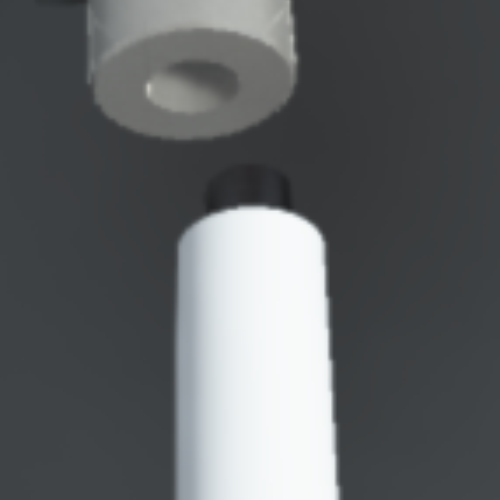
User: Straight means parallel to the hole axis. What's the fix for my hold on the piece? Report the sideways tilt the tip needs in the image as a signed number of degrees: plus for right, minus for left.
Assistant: -2°
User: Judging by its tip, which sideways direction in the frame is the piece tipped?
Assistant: Right
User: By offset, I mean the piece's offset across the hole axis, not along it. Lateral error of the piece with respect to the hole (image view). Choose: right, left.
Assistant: Right
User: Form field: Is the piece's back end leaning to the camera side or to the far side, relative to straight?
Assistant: The back end leans 8° to the camera side.
